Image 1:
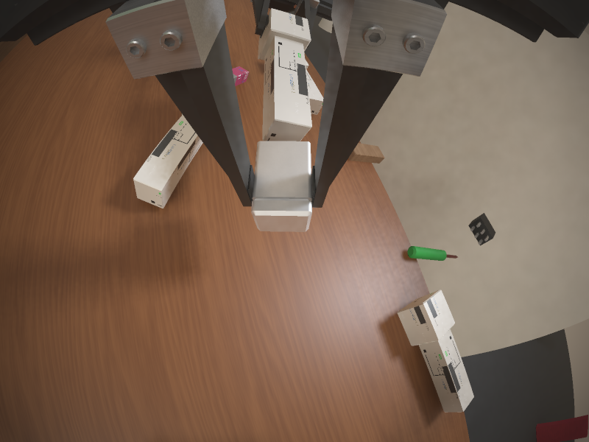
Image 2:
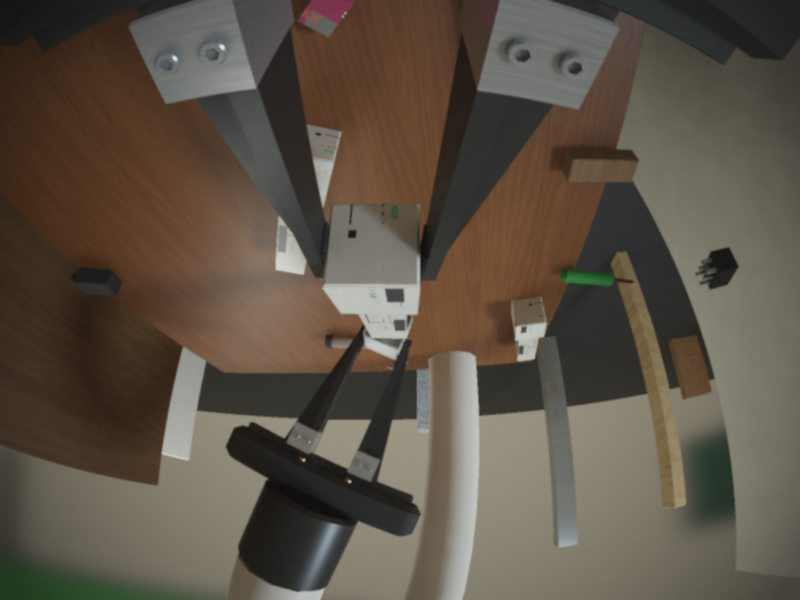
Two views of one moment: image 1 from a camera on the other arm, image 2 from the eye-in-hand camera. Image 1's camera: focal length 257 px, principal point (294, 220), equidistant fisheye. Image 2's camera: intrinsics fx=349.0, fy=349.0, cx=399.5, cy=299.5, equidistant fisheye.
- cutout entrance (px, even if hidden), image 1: (284, 156)
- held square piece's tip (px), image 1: (286, 134)
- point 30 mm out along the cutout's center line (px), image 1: (285, 115)
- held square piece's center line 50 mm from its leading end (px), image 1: (284, 75)
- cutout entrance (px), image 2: (388, 325)
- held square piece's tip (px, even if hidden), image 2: (389, 321)
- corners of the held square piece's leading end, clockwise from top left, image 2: (373, 305), (406, 305), (405, 337), (372, 337)
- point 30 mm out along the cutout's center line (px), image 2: (390, 311)
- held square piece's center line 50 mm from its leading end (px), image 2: (384, 299)
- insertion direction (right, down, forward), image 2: [-0.06, 0.33, 0.94]
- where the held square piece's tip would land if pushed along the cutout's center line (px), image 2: (389, 327)
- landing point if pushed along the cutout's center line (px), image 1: (285, 154)
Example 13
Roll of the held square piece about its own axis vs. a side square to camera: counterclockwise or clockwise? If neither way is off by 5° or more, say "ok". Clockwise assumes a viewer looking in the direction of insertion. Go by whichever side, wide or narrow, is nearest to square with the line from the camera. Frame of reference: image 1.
counterclockwise
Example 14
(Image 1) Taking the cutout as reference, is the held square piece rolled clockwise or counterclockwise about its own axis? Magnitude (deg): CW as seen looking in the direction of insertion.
counterclockwise, 22°
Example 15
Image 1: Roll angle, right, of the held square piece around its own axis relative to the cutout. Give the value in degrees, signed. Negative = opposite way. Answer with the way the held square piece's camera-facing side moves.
22
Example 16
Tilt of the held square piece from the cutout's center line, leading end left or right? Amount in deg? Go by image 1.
right, 3°
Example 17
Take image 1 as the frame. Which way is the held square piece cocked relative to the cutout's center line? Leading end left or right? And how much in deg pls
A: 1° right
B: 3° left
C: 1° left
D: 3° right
D
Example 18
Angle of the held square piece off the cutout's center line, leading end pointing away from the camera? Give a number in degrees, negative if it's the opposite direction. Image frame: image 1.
4
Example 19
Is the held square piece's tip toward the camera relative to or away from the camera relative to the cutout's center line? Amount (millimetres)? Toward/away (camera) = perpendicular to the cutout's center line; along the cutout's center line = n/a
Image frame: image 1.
toward, 1.3 mm
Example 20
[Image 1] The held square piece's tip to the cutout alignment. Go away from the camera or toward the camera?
away
